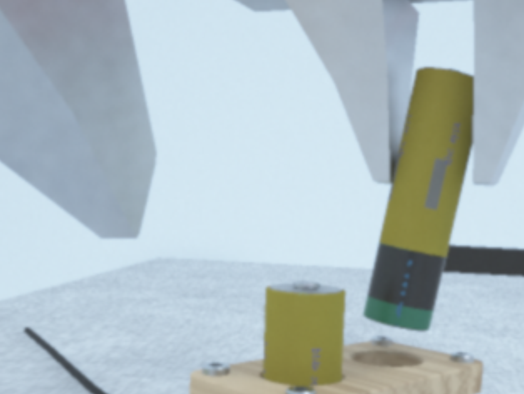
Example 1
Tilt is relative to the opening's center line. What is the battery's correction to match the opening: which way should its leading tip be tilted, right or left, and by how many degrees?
Right, 9.2 degrees
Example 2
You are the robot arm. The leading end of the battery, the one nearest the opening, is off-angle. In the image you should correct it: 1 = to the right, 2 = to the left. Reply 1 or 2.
1
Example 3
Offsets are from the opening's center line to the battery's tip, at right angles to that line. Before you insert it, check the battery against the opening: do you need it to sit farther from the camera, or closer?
Closer
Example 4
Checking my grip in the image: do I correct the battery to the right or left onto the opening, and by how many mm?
Left, 2 mm
